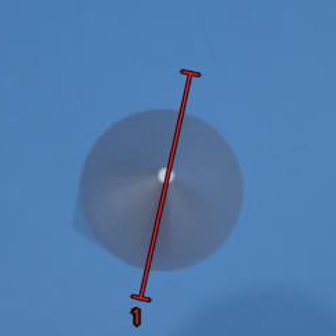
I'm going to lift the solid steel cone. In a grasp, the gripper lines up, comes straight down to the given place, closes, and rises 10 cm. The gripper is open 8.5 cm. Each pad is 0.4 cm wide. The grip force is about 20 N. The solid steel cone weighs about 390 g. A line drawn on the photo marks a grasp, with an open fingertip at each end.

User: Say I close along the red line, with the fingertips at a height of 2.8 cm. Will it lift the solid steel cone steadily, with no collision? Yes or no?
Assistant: No
